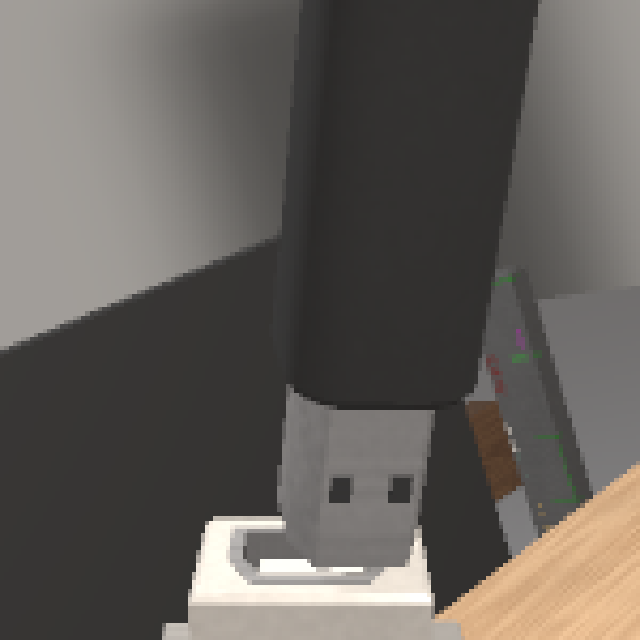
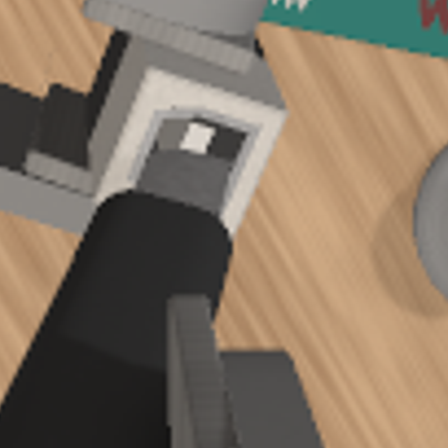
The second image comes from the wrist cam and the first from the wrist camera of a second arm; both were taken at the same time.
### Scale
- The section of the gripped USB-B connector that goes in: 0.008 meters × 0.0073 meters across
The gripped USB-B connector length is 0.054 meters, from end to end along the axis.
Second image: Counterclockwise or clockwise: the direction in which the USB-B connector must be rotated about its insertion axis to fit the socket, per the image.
clockwise
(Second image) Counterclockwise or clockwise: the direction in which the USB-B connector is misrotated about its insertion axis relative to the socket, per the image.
counterclockwise
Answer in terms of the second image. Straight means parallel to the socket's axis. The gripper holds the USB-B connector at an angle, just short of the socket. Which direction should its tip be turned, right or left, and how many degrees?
Left, 15.3 degrees
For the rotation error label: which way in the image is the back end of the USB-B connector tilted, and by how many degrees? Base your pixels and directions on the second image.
Left, 15.3°
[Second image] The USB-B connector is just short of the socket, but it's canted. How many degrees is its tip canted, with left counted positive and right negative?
-15.3°
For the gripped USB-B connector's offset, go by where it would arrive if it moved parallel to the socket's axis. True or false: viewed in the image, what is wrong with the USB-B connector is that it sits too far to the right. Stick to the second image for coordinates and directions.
False
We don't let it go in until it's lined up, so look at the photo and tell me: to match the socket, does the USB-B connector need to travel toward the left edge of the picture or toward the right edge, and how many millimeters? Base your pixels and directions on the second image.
Toward the right edge, 1.2 mm
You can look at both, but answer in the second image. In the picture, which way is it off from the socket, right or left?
left
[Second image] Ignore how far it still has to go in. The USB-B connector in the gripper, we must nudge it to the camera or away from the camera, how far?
To the camera, 2.0 mm.
